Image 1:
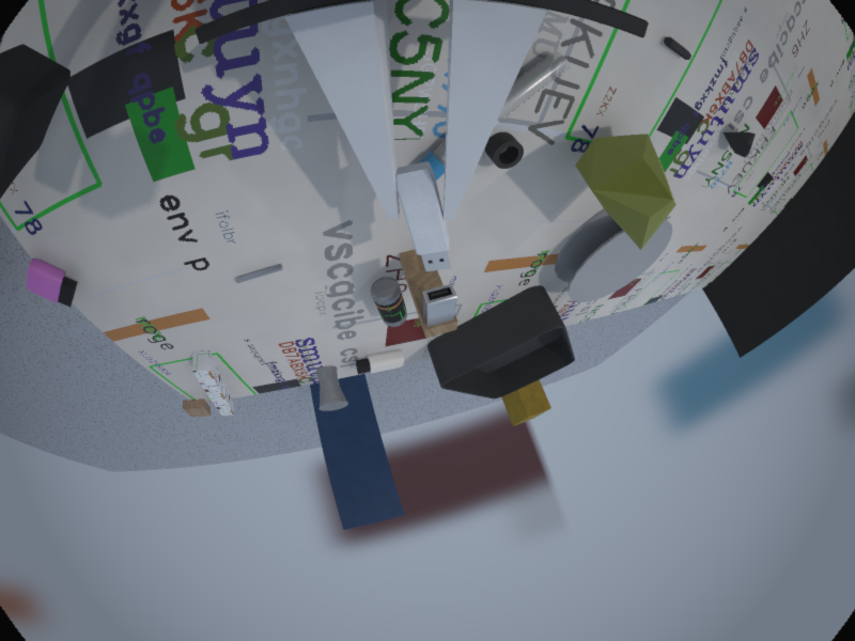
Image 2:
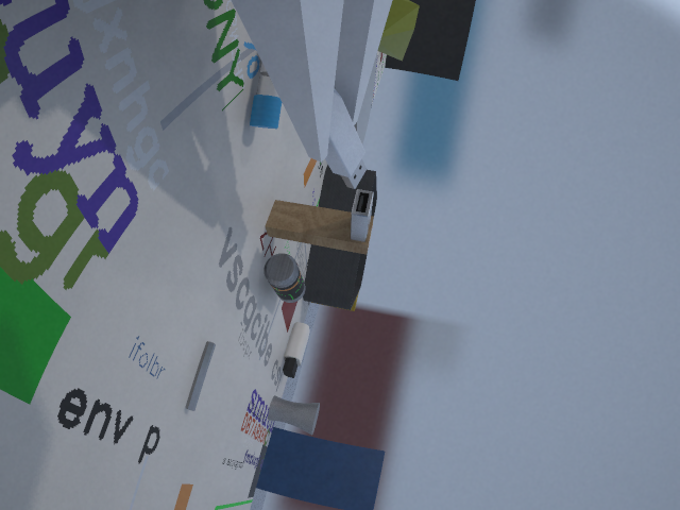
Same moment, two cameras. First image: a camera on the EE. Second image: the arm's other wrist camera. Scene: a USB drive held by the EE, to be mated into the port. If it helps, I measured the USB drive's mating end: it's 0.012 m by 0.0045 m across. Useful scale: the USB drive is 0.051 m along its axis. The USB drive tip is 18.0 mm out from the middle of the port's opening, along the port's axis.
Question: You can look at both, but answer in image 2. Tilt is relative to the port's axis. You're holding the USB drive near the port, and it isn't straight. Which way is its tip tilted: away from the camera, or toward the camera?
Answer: away
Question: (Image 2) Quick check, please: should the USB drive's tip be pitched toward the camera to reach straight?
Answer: Yes
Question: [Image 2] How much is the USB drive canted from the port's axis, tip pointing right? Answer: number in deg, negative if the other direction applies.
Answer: 18
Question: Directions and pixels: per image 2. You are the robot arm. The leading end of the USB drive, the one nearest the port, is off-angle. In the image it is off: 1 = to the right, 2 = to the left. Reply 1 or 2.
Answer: 1
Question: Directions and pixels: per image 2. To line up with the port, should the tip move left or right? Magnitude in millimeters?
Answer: right, 3.4 mm
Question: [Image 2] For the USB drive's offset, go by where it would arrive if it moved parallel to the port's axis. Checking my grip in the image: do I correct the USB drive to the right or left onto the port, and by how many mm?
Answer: Right, 3.4 mm
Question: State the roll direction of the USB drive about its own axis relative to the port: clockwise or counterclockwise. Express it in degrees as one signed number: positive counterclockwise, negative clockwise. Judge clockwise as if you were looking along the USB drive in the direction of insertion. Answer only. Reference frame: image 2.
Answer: -19
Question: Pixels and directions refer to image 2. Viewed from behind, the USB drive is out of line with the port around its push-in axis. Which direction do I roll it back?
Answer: Counterclockwise
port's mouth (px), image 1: [439, 293]
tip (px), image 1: [438, 267]
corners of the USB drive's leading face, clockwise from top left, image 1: [426, 266], [450, 262], [451, 268], [425, 272]
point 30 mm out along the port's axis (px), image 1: [441, 256]
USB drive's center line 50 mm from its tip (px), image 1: [412, 170]
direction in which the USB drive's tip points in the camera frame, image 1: [0.21, 0.65, 0.73]
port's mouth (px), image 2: [362, 202]
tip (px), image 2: [357, 178]
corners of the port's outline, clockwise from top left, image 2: [360, 192], [369, 193], [365, 212], [355, 211]
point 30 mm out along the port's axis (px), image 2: [365, 161]
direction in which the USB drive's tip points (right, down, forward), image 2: [0.31, 0.38, 0.87]
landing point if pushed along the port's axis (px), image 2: [355, 201]
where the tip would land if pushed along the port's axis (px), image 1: [437, 288]
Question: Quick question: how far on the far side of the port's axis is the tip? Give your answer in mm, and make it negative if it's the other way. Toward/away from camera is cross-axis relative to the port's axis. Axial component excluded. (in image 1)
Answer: 3.2
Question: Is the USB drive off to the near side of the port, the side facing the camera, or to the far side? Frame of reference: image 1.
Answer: far
